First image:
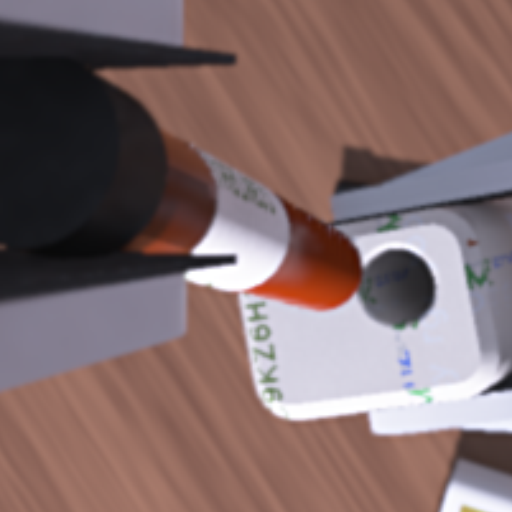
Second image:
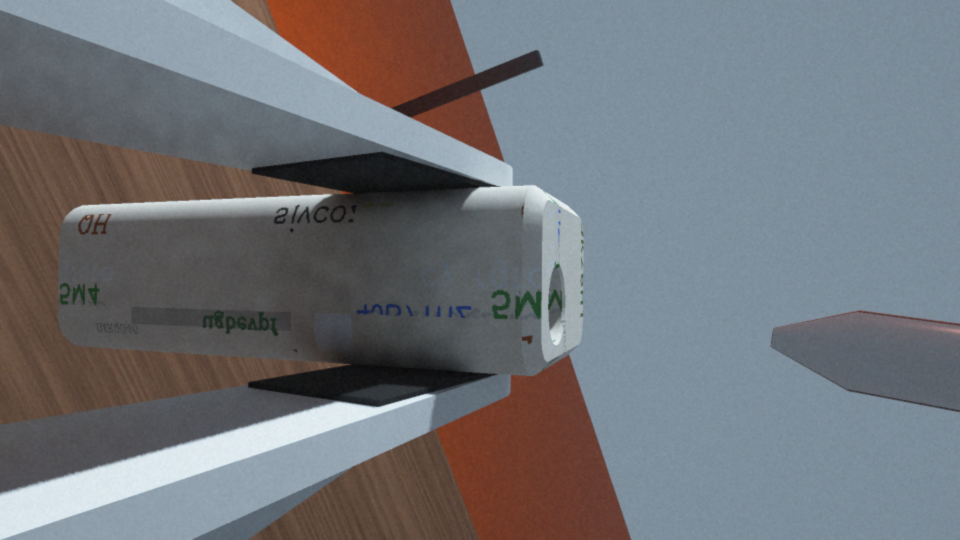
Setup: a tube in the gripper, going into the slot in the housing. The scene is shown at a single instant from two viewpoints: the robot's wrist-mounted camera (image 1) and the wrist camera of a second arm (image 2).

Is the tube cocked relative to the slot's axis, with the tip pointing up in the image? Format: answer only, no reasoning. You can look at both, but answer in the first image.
No
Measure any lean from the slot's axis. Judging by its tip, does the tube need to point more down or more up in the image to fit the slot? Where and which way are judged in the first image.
up
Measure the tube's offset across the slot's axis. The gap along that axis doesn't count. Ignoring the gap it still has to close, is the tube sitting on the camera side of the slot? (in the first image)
Yes
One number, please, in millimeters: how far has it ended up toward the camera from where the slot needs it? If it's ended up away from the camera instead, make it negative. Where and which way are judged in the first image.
+1 mm
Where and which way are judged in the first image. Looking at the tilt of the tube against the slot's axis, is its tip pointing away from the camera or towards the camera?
Away
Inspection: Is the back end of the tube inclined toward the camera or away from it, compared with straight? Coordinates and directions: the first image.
The back end is inclined 9° toward the camera.
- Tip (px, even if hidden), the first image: (334, 274)
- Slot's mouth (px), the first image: (396, 286)
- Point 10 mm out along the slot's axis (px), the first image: (376, 292)
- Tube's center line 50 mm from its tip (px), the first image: (233, 233)
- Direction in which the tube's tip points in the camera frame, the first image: [0.30, 0.14, 0.94]
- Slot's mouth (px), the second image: (557, 304)
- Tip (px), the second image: (771, 337)
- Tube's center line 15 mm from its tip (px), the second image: (913, 360)
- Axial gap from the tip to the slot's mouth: 28 mm
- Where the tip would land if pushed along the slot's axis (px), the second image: (555, 329)
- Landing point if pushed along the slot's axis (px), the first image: (397, 259)
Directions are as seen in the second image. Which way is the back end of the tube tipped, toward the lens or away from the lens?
Toward the lens
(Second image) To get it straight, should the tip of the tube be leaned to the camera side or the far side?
Lean it 8° to the camera side.
